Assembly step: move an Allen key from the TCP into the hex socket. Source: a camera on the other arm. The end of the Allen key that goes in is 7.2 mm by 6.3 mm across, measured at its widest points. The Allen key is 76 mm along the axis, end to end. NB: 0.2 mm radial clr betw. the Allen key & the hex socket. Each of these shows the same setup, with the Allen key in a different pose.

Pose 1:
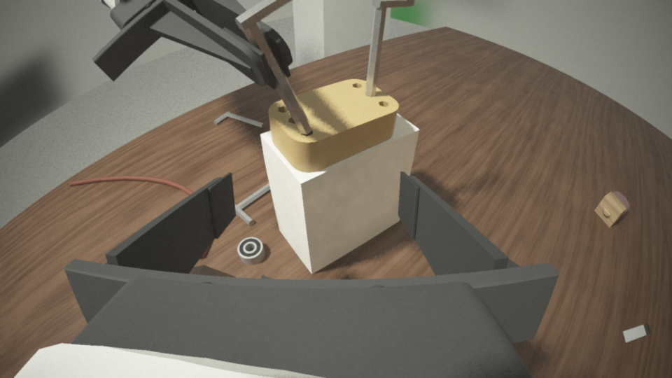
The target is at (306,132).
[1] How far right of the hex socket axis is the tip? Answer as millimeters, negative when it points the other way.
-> 0.0

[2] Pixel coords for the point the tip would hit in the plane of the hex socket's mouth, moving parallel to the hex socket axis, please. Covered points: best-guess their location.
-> (306,131)

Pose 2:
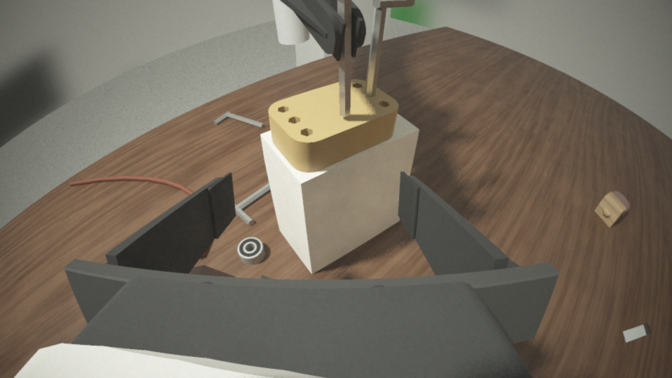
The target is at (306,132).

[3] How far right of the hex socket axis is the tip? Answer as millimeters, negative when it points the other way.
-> +21.4

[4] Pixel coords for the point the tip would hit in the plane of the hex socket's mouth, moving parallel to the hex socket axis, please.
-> (344,118)

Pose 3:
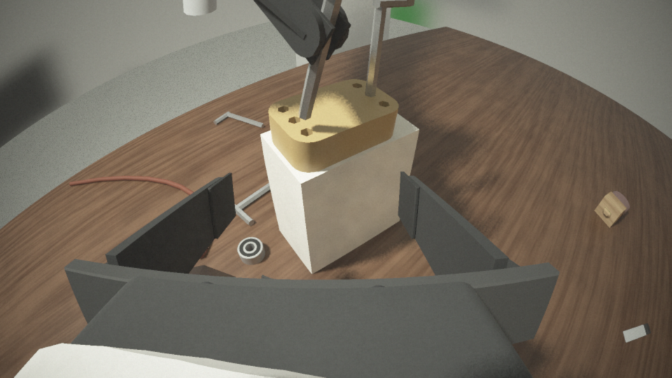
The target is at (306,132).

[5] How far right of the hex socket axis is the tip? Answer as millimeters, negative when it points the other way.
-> -1.0

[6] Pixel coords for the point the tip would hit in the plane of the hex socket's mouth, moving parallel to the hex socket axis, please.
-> (304,129)

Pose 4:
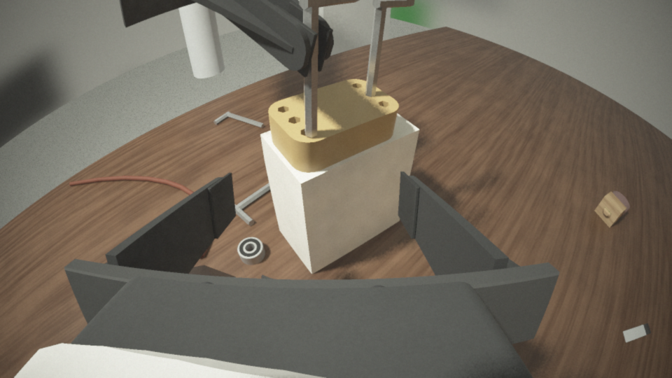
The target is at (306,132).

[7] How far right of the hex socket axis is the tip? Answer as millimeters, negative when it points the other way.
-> +2.4

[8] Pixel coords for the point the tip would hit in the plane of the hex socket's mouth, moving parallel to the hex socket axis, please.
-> (311,134)

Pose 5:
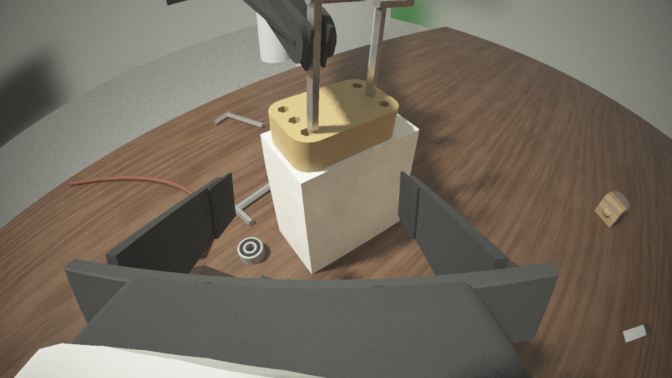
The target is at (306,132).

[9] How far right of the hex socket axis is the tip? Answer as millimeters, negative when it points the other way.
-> +3.5

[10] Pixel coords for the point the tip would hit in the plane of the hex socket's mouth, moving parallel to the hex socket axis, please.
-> (312,130)
